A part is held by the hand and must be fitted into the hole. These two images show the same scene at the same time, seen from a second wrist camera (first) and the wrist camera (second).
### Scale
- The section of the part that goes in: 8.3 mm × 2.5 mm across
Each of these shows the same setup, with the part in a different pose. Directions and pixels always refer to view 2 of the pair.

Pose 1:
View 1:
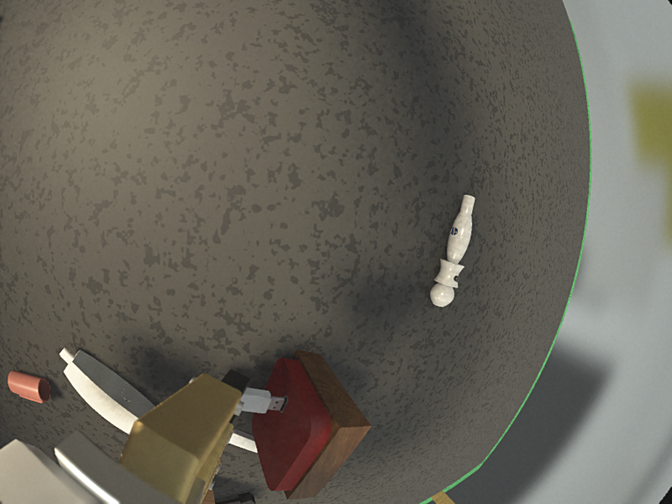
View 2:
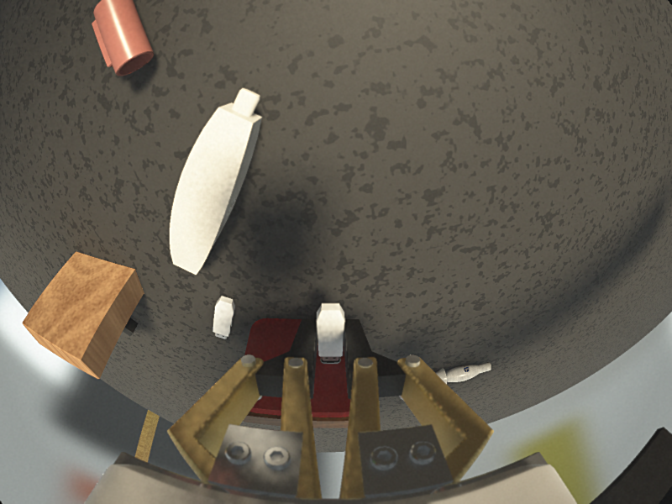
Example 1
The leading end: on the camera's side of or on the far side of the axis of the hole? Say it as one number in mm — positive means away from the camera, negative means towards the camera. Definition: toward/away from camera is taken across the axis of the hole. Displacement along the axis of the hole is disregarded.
0.0
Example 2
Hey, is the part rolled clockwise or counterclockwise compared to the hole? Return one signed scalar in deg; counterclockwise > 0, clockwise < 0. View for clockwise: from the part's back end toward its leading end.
0
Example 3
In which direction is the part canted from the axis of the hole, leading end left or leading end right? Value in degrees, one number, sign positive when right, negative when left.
0
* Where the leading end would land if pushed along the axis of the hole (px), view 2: [330, 359]
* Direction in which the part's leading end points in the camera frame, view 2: [0.00, 0.80, 0.60]

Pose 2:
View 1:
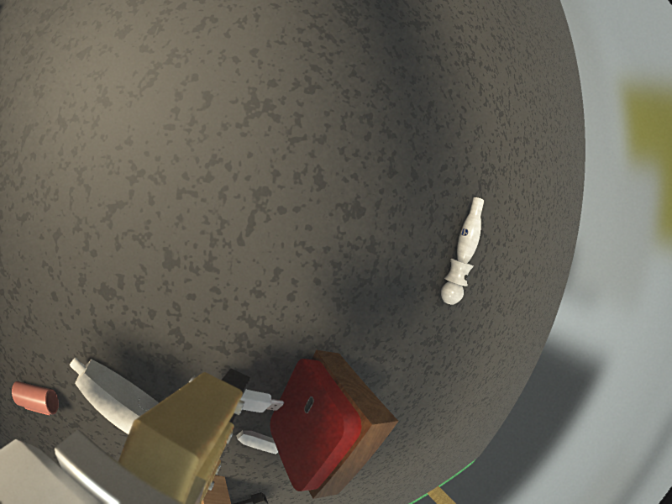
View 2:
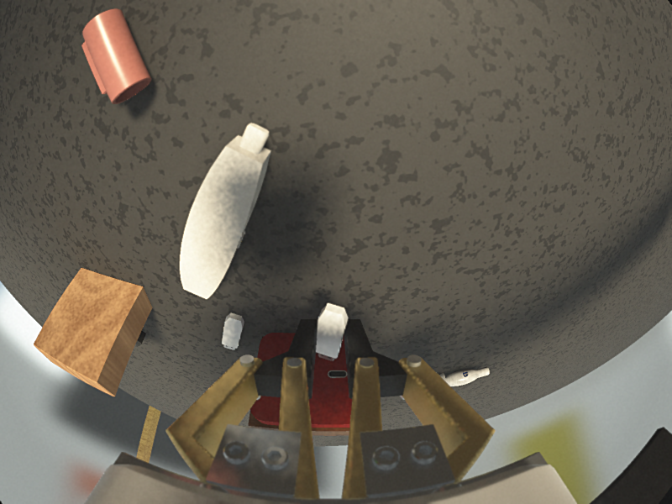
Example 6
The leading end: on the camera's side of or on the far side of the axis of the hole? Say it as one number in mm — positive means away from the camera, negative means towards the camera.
4.4
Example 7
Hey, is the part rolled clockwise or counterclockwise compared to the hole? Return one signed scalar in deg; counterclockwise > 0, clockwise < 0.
-18
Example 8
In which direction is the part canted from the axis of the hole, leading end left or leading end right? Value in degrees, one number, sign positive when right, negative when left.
-5
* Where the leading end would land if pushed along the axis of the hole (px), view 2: [326, 366]
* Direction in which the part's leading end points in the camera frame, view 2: [-0.09, 0.77, 0.64]

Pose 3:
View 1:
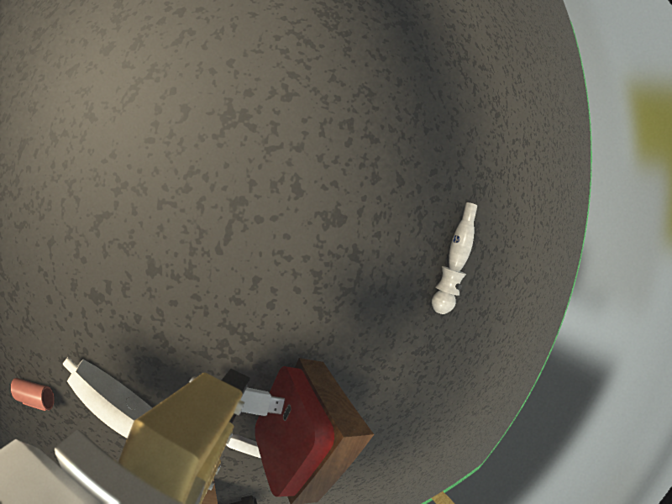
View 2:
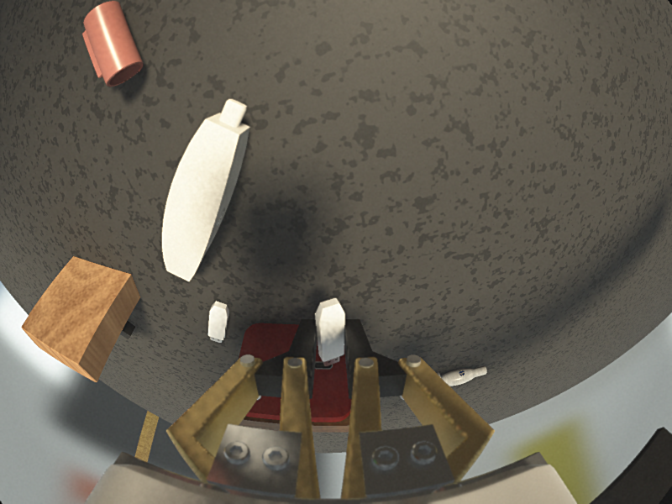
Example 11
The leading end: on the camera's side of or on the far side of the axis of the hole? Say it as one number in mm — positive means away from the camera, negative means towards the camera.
-0.5
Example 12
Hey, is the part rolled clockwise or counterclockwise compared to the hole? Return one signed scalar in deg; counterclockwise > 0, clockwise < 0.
24
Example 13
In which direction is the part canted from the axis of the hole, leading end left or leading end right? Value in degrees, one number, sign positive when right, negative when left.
1
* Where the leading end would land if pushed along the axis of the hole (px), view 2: [331, 365]
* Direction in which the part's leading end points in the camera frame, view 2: [0.02, 0.85, 0.53]

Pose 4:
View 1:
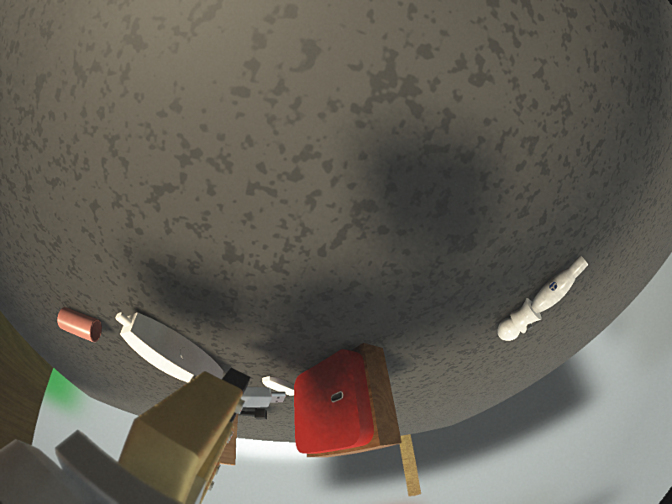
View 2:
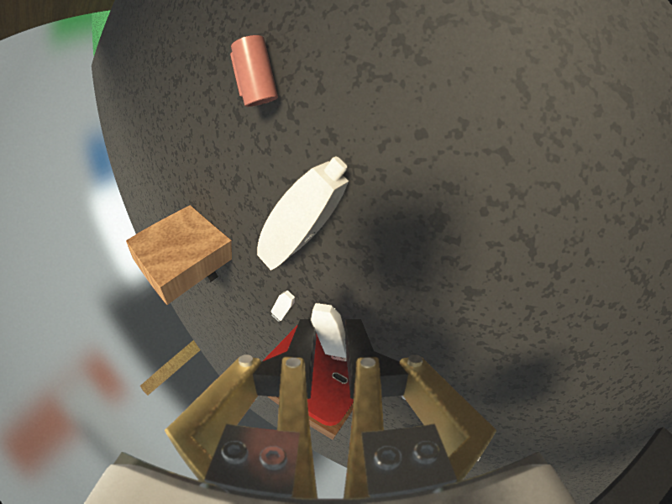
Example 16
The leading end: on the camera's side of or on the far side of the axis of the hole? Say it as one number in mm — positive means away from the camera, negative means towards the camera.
-3.0
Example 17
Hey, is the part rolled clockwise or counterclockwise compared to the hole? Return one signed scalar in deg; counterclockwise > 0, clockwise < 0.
15
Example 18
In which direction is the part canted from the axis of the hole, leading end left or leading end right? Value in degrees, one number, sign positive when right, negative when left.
14
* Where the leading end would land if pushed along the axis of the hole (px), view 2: [334, 381]
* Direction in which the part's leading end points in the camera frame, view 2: [0.18, 0.78, 0.60]

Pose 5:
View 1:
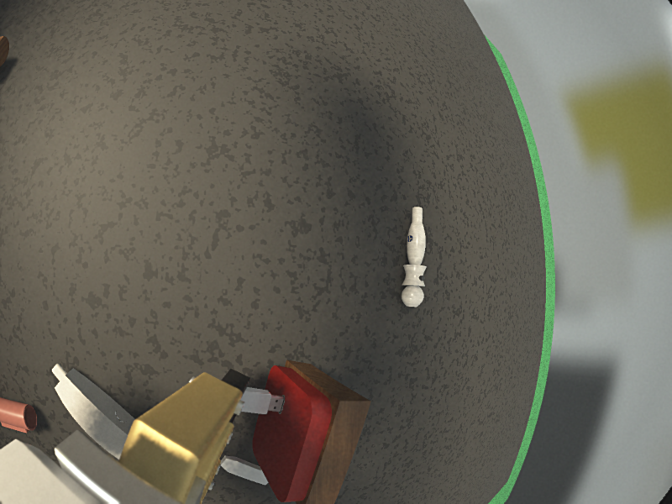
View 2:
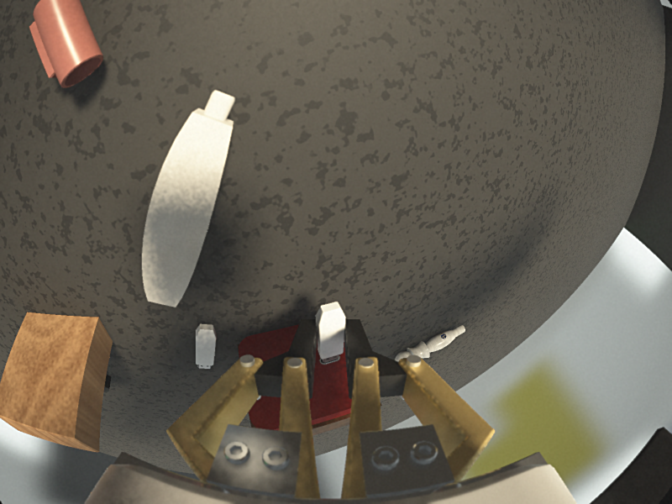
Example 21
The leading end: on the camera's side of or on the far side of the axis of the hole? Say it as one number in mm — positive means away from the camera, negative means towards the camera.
-0.1
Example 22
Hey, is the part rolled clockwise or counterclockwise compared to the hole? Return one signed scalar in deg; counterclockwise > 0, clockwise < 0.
0
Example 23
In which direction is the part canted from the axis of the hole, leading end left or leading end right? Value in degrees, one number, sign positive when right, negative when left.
0
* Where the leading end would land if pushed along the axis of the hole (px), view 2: [330, 359]
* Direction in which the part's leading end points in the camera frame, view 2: [0.00, 0.80, 0.60]

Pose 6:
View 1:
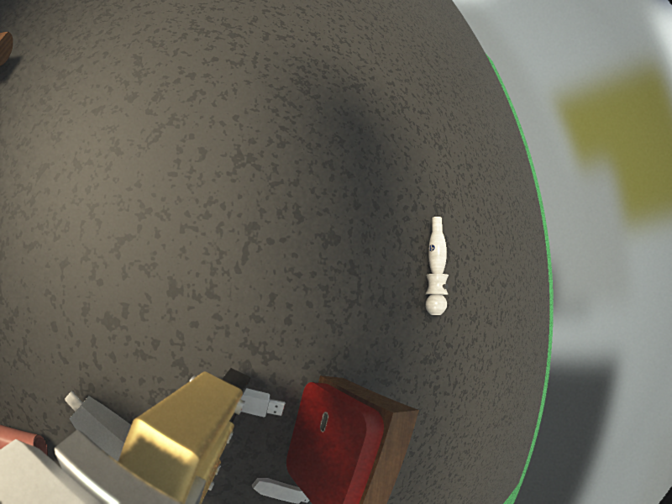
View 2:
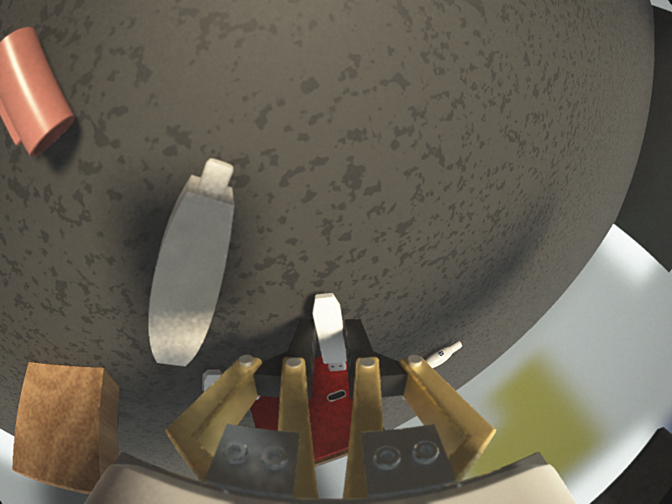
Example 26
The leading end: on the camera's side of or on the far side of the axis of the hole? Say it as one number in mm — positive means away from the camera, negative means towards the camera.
7.2
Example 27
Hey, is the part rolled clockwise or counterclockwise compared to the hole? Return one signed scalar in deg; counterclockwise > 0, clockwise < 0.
-22
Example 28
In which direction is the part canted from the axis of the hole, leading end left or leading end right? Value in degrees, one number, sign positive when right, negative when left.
9
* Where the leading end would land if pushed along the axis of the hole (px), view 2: [336, 383]
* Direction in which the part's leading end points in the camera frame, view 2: [0.14, 0.93, 0.33]
